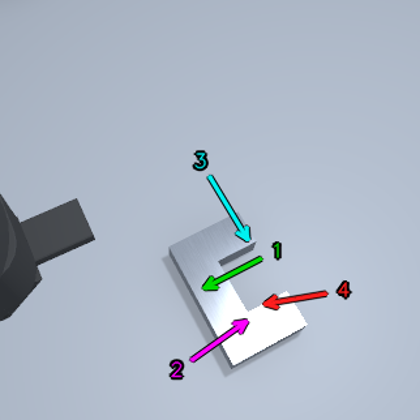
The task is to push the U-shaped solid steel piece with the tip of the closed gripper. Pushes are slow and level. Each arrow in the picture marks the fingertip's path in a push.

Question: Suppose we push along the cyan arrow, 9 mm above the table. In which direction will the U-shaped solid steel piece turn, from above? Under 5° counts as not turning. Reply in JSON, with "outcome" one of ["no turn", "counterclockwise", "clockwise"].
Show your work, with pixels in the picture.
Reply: The push goes from [210, 177] to [247, 239].
In the picture, it goes mostly down.
The center of mass is at [229, 290].
The push's line passes right of the center of mass.
Pushing down, right of the center of mass, turns it clockwise.
Answer: {"outcome": "clockwise"}
